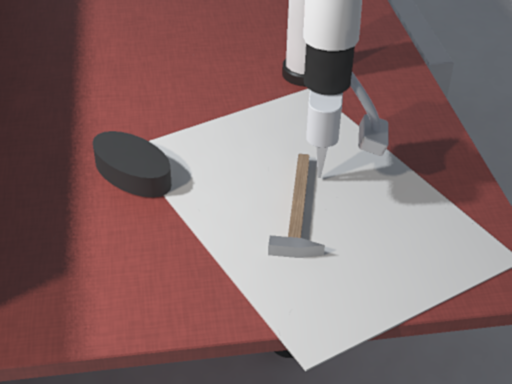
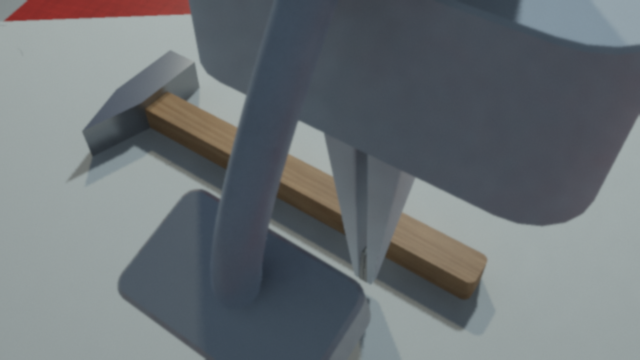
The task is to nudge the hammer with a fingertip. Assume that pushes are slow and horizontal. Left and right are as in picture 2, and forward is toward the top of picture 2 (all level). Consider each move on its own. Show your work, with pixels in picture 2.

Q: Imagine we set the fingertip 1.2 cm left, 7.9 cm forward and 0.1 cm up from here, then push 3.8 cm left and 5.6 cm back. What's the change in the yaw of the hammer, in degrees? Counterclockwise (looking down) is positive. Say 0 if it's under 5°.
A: Center of mass: [168, 108]
Path: [337, 153] to [261, 235]
Looking along the push, its line passes 10.1 cm left of the center of mass.
Pushing on the left turns it clockwise.
Answer: -24

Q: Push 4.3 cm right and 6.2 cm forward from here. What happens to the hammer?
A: Center of mass: [168, 108]
Path: [365, 277] to [439, 178]
Looking along the push, its line passes 15.6 cm right of the center of mass.
Pushing on the right turns it counterclockwise.
Answer: It slides, and turns counterclockwise by about 20° (seen from above).

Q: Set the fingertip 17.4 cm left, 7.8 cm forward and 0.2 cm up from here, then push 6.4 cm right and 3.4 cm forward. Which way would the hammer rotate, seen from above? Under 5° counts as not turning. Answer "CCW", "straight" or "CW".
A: Center of mass: [168, 108]
Path: [44, 154] to [170, 112]
Looking along the push, its line passes 0.2 cm right of the center of mass.
The fingertip meets that side 46° from head-on, so it slides along it, and the force ends up right of the center of mass.
That turns it counterclockwise.
Answer: CCW

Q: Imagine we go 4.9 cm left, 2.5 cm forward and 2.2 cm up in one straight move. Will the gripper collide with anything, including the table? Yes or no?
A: Path of the gripper's tip: [365, 277] to [261, 206]
Height above the table: 0.6 cm to 2.9 cm
Nothing is in the way.
Answer: No

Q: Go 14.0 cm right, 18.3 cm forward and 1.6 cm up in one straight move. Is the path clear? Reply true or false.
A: Path of the gripper's tip: [365, 277] to [569, 20]
Height above the table: 0.6 cm to 2.2 cm
After 1.6 cm, a finger hits the hammer at [384, 237].
Answer: false

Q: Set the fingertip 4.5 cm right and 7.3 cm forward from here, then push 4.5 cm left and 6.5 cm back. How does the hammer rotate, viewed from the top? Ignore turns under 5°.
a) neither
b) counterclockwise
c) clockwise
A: Center of mass: [168, 108]
Path: [440, 163] to [363, 264]
Looking along the push, its line passes 15.1 cm left of the center of mass.
Pushing on the left turns it clockwise.
Answer: c
